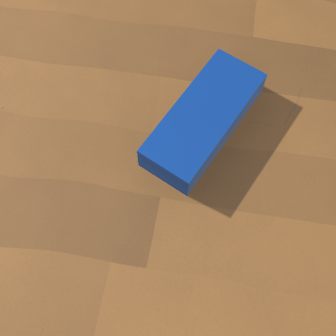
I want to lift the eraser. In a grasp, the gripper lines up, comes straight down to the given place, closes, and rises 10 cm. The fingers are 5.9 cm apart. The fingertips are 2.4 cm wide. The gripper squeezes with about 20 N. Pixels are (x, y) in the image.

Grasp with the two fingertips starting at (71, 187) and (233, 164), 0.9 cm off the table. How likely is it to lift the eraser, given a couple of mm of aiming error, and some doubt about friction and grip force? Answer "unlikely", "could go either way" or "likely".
unlikely
